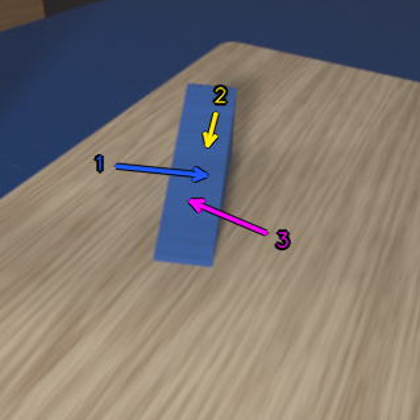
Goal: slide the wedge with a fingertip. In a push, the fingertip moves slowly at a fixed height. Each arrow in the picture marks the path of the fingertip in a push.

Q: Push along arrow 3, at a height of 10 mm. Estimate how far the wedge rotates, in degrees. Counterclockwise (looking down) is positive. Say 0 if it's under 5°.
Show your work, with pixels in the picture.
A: The push goes from (265, 232) to (191, 201).
In the picture, it goes mostly left.
The center of mass is at (202, 164). Projected to the push's height, it's at (202, 172).
The push's line passes below the center of mass.
Pushing left, below the center of mass, turns it clockwise.
Answer: -33
